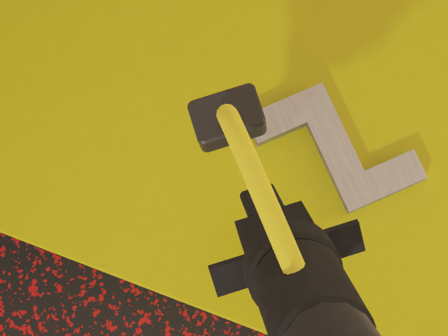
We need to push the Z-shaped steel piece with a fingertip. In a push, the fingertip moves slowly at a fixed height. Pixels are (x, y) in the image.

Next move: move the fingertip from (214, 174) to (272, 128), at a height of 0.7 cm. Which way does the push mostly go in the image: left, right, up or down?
right

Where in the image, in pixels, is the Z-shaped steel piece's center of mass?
(334, 148)

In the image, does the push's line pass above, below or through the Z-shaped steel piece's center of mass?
Above it

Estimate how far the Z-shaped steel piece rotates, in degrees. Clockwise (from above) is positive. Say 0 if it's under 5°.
9
